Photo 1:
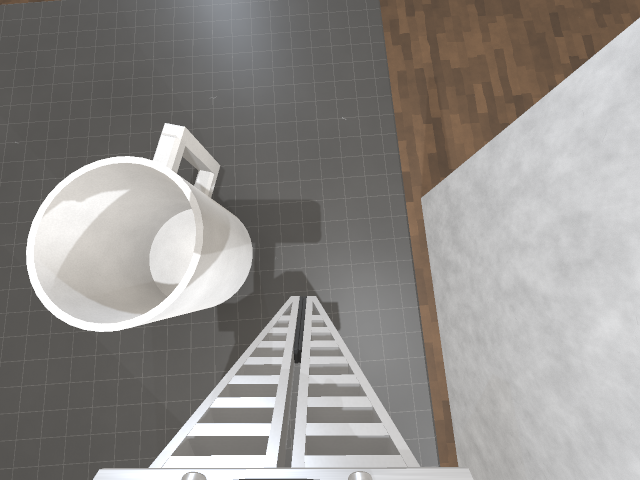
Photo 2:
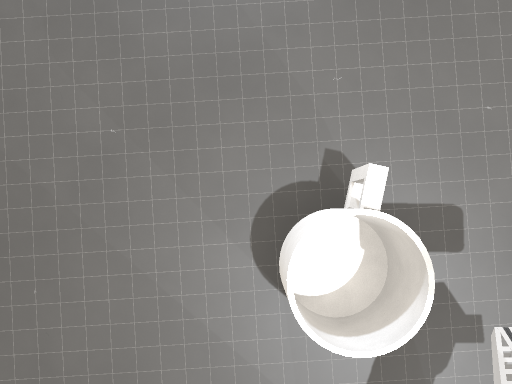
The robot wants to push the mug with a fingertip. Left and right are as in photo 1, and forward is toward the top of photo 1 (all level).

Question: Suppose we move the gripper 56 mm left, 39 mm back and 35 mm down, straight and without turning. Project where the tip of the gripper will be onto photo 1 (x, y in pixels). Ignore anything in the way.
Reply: [218, 361]

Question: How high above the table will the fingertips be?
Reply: 33 mm

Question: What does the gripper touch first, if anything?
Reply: Nothing

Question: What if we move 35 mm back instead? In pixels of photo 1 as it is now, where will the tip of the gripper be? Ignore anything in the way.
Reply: [303, 375]

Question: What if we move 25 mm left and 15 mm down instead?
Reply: [262, 299]

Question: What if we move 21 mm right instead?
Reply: [346, 302]

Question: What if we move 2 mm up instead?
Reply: [303, 302]

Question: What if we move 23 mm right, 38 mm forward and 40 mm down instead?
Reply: [341, 240]

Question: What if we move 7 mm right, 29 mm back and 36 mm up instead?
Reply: [314, 397]

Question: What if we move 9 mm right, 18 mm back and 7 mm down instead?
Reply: [321, 336]
